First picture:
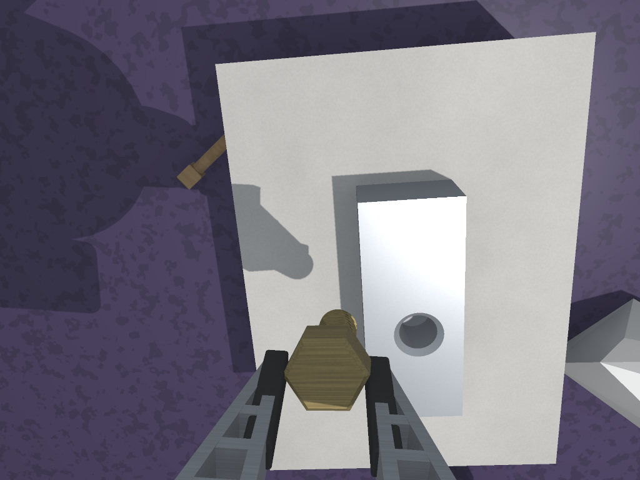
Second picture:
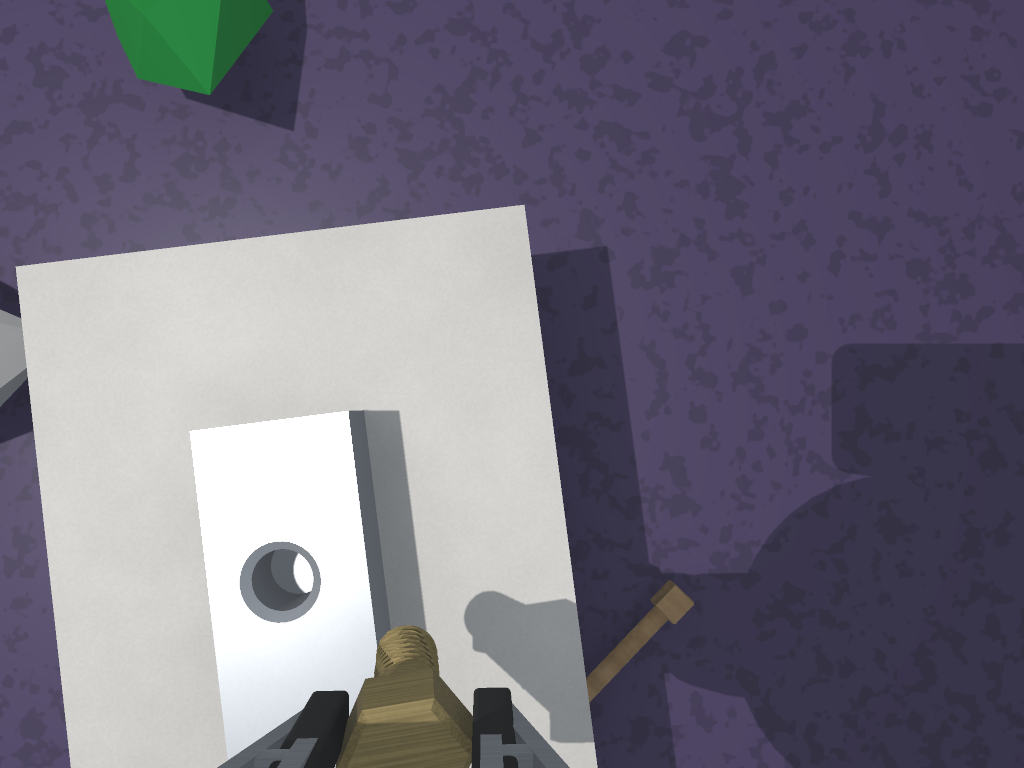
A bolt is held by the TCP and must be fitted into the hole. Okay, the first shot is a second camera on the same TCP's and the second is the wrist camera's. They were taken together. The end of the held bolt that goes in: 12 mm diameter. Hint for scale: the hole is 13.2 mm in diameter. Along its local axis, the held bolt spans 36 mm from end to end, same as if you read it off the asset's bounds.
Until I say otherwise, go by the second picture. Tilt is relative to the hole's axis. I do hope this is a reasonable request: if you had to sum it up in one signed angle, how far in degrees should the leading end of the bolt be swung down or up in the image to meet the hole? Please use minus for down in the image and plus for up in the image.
-10°

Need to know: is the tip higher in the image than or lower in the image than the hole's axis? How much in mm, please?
Lower, 10.2 mm

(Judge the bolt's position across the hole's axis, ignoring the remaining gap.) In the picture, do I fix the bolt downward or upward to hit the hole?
Fix it upward in the picture.

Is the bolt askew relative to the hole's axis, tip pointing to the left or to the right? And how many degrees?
Left, 5 degrees

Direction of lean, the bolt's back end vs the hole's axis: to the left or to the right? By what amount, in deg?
Right, 5 degrees
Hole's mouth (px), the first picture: (418, 335)
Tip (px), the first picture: (338, 326)
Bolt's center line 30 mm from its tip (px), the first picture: (328, 366)
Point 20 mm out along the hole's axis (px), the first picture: (428, 368)
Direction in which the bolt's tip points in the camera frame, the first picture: [0.13, -0.16, 0.98]
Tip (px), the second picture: (406, 652)
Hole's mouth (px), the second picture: (280, 581)
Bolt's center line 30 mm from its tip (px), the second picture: (406, 741)
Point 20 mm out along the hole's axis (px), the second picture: (254, 604)
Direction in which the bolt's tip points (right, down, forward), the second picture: [-0.11, -0.13, 0.98]
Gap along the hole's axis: 16.4 mm
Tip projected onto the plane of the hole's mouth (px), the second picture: (414, 629)
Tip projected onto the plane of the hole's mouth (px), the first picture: (338, 302)

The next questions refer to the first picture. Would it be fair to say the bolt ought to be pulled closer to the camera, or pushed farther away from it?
pushed
